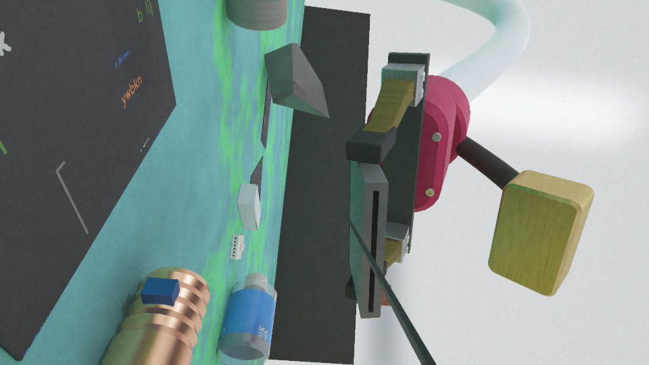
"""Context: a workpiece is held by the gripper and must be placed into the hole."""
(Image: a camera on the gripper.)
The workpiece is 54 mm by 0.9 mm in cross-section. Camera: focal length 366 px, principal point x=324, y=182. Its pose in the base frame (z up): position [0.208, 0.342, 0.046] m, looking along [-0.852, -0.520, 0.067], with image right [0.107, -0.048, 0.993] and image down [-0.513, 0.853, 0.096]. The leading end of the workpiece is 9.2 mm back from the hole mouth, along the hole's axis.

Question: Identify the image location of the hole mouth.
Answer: x=373, y=257

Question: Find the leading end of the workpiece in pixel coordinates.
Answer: x=378, y=279

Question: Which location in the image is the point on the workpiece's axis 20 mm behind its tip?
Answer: x=393, y=307

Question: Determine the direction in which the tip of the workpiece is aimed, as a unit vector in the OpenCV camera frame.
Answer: [-0.07, -0.14, 0.99]

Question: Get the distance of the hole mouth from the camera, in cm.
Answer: 13.8 cm

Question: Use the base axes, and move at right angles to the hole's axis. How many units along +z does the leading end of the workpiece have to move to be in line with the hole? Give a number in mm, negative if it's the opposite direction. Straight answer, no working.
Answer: -0.7

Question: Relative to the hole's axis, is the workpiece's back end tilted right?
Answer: Yes

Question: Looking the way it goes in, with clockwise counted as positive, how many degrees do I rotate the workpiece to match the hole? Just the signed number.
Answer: +24

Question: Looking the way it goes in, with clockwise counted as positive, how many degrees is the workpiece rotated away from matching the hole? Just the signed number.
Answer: -24

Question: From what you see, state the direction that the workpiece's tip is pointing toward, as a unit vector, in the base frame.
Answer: [-0.78, -0.63, -0.02]

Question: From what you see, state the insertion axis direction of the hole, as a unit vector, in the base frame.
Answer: [-0.54, -0.84, -0.05]

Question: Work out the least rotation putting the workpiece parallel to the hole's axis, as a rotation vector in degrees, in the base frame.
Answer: [1, -2, 18]

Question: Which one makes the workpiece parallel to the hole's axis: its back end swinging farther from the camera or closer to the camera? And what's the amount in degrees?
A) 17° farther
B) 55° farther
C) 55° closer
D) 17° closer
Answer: A

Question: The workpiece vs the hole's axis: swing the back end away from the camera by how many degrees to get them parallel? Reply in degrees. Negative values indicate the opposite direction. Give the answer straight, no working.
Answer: 17

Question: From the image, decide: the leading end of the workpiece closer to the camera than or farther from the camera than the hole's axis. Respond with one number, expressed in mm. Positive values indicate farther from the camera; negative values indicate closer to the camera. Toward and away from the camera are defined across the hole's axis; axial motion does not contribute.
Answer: 2.6
